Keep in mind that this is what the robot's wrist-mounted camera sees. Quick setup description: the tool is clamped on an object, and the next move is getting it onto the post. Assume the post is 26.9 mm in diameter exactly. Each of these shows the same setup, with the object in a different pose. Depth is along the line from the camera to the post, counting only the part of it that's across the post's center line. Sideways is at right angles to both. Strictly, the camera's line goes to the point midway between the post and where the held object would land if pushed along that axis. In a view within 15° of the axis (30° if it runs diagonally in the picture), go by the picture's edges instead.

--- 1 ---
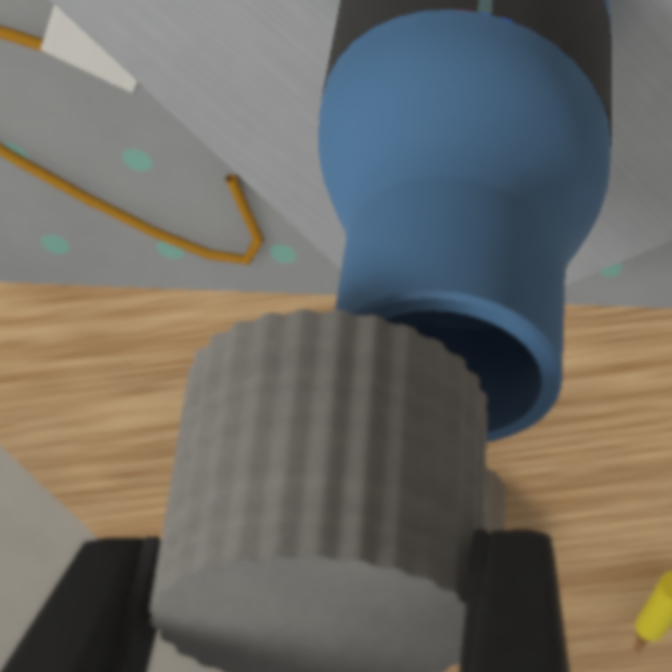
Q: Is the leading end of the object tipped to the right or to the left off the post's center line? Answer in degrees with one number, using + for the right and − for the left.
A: -3
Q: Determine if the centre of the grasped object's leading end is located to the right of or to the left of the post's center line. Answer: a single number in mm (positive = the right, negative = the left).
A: -11.2
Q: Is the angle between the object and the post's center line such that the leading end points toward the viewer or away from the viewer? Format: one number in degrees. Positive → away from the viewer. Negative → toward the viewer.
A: -3
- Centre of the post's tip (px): (446, 377)

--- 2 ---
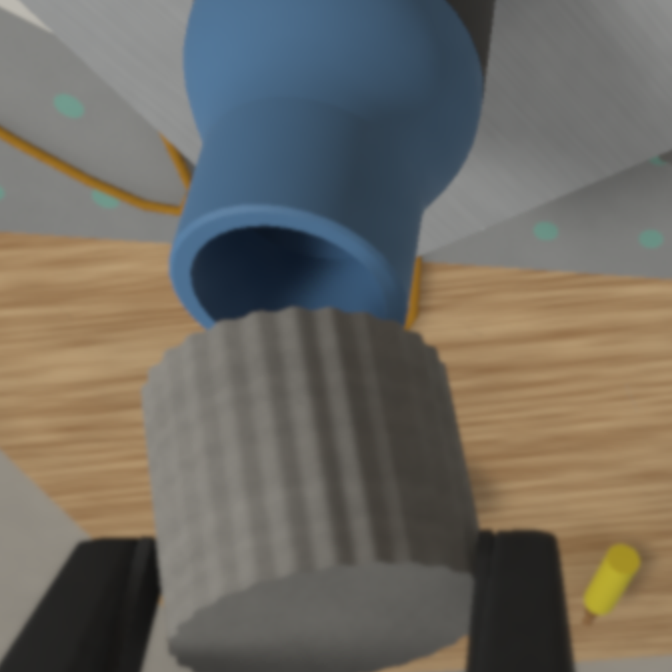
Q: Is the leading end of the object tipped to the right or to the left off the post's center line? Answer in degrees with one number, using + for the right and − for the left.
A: -17
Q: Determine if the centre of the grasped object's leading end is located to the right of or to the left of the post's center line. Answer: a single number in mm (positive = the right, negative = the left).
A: 3.2
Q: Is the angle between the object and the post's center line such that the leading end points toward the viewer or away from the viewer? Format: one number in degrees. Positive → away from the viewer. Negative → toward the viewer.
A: -4
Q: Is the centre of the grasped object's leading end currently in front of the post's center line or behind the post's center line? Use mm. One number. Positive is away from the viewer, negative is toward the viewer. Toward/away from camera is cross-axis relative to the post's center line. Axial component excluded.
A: -2.3
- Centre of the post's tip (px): (290, 297)

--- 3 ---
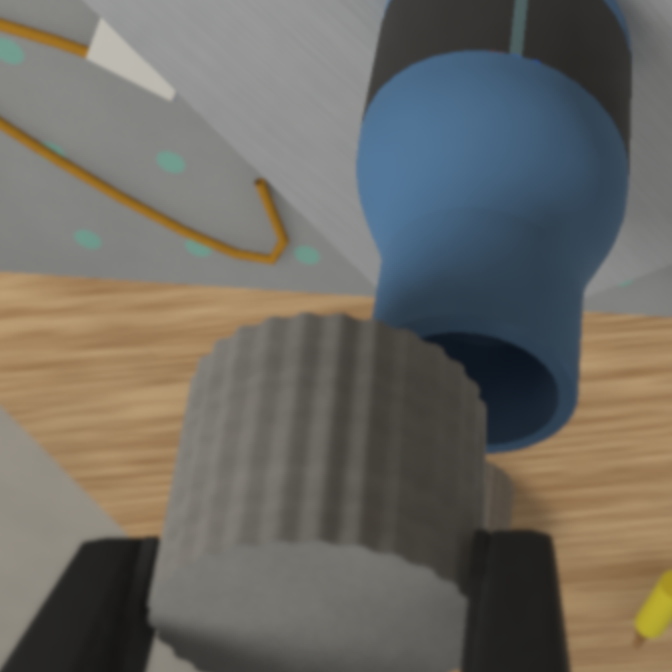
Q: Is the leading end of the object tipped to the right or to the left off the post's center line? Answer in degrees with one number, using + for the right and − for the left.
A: -3
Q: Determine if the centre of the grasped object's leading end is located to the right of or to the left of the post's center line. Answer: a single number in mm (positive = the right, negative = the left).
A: -14.4
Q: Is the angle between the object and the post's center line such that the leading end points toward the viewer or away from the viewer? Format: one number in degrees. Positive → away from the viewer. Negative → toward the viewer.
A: 2
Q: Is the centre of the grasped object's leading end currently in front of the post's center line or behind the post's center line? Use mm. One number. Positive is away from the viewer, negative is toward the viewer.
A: -7.2
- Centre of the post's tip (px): (471, 392)

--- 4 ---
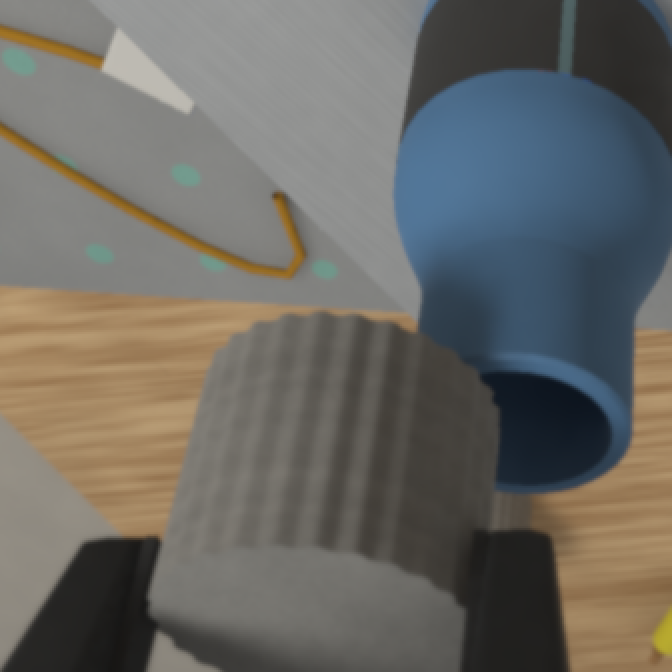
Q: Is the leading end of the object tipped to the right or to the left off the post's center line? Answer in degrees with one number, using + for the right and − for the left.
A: 0
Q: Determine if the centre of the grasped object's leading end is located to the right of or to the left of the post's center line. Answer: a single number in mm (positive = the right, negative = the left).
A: -18.6
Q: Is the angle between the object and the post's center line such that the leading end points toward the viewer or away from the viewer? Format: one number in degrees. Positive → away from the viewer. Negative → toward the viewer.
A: 0
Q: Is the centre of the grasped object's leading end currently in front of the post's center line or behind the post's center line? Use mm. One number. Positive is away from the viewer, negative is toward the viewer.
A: -2.5
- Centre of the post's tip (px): (519, 432)

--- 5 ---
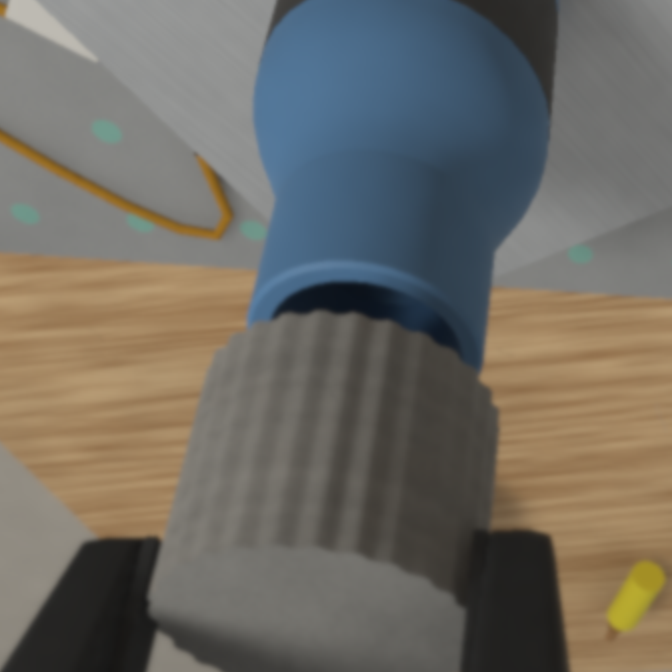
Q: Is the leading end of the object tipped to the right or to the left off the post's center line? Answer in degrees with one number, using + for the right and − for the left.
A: 0
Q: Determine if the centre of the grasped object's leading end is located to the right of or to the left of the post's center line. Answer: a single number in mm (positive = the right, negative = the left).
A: 0.0
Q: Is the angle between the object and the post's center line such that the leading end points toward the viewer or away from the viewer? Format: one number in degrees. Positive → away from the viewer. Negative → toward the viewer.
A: 0
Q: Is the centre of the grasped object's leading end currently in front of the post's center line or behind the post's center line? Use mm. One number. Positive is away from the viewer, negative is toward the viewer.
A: 0.0
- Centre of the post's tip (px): (367, 349)

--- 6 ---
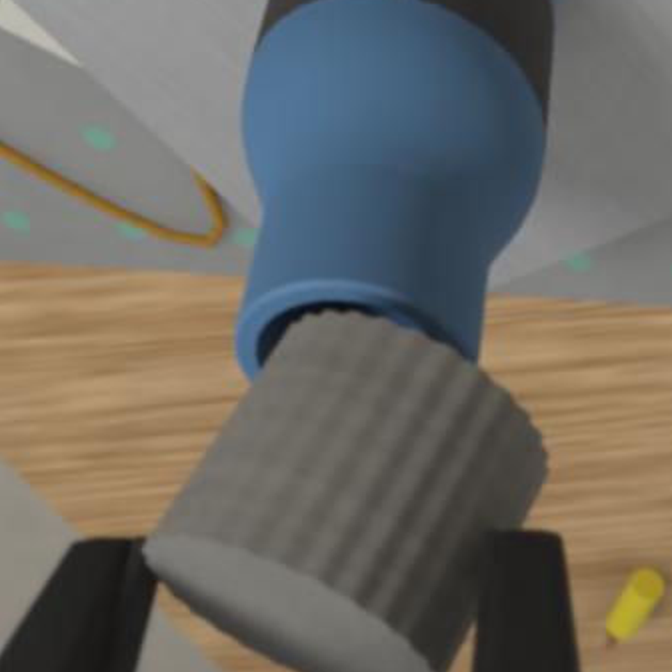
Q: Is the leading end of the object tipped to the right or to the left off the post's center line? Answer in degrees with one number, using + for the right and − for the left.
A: 19
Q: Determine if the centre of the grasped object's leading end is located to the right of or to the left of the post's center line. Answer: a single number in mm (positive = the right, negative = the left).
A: 7.2
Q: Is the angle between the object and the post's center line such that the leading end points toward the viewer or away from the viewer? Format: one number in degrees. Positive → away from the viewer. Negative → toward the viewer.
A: -9
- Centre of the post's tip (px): (357, 368)

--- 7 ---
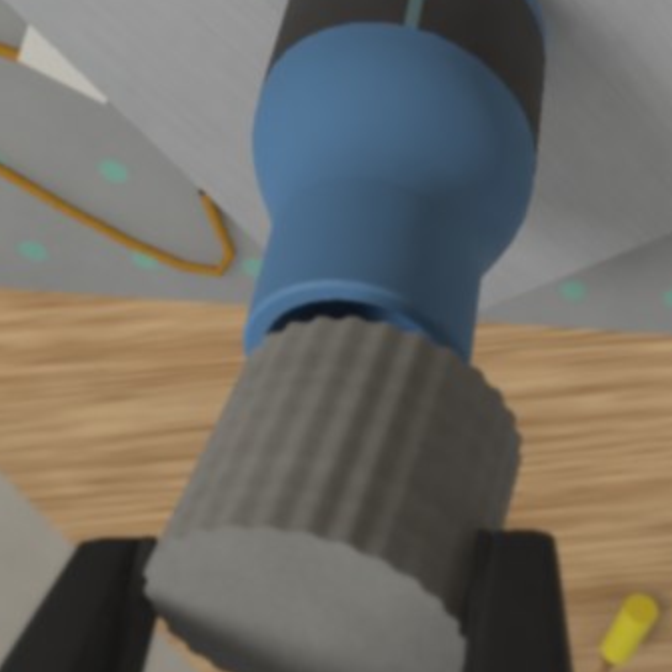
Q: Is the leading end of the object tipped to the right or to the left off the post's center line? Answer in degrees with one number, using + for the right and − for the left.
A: 8
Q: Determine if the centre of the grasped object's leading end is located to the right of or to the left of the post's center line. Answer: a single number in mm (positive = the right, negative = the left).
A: 4.1
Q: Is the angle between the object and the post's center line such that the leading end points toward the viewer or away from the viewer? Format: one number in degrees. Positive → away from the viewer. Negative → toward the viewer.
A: 1
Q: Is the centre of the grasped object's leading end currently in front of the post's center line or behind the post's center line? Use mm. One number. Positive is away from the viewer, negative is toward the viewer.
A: -5.1
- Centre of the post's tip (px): (357, 365)
